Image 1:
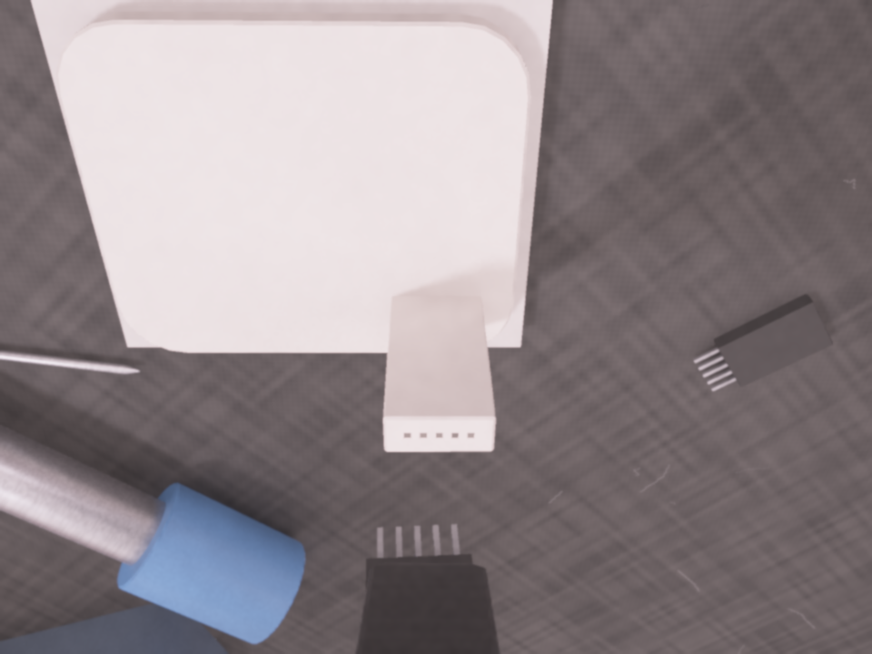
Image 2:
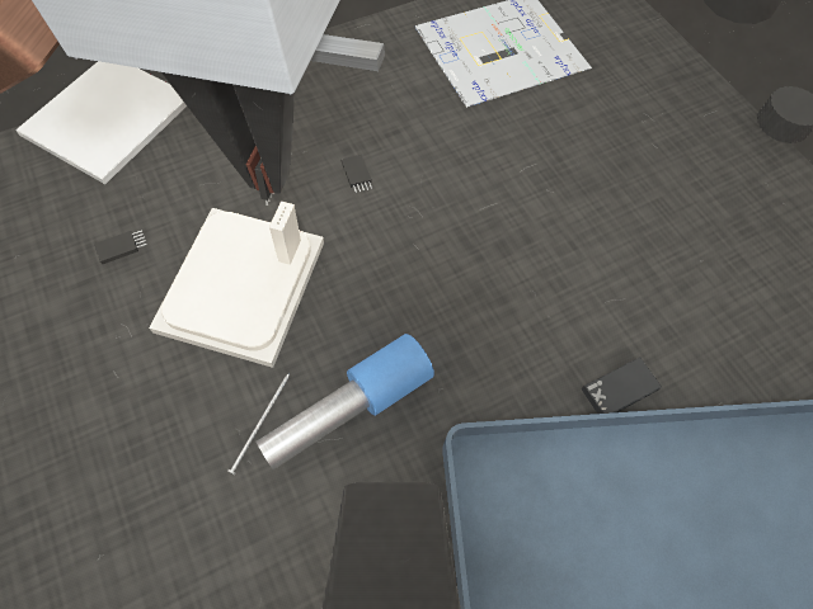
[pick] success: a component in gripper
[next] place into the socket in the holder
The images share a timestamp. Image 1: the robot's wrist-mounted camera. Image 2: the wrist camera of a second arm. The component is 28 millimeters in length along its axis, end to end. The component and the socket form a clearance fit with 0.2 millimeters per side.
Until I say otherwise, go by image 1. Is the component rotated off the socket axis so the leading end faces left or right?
left
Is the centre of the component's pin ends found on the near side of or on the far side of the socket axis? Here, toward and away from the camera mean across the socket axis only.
near side
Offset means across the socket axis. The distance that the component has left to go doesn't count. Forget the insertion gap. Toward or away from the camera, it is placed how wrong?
Too much toward the camera
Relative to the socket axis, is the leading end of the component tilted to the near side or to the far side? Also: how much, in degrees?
0°
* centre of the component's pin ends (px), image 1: (417, 527)
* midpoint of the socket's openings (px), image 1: (439, 435)
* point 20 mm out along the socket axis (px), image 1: (441, 536)
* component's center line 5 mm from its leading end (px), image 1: (418, 557)
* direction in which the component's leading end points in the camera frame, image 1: [-0.06, -0.58, 0.81]
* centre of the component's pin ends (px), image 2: (271, 197)
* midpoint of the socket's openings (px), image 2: (281, 215)
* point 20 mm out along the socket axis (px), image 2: (276, 192)
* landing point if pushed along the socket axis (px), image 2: (276, 219)
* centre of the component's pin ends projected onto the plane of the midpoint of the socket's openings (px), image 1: (418, 429)
